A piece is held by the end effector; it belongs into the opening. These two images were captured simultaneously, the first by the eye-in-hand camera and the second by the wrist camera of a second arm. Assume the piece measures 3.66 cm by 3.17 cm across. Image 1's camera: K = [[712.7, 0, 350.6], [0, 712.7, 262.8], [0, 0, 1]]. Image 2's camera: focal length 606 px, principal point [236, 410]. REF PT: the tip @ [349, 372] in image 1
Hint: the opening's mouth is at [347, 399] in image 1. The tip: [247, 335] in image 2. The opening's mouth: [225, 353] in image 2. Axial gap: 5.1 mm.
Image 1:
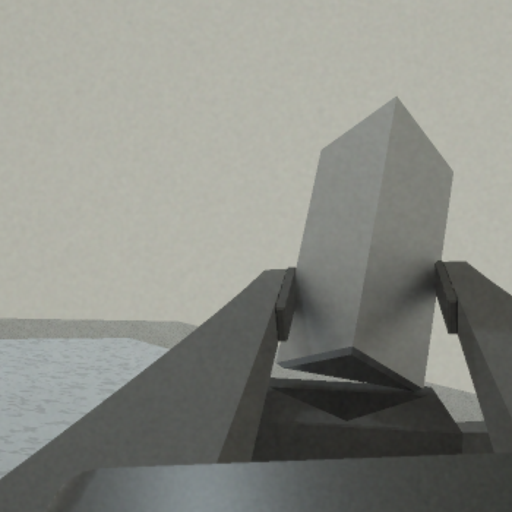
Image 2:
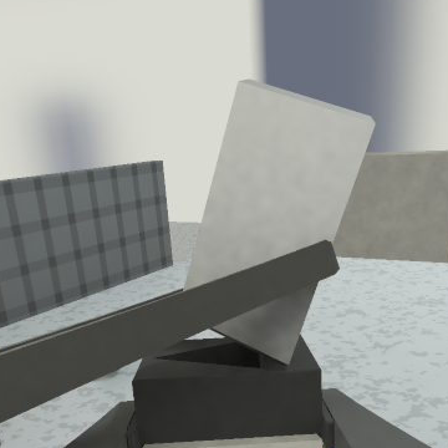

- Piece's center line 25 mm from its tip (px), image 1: [367, 271]
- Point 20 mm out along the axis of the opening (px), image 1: [352, 309]
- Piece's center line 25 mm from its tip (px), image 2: [274, 251]
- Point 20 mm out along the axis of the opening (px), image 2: [221, 284]
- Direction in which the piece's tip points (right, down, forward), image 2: [-0.28, 0.86, 0.42]
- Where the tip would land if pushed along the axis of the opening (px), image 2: [248, 352]
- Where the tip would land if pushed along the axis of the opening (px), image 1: [348, 394]
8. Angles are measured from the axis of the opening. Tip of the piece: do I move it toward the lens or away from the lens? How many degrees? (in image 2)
Toward the lens, 6.8°
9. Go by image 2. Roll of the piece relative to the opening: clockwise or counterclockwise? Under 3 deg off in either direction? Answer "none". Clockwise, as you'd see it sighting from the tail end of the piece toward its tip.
none
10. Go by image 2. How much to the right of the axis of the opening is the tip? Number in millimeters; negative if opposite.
6.7
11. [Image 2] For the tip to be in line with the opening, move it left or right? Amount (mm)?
6.7 mm left
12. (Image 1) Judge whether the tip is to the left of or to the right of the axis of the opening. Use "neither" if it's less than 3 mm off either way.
neither
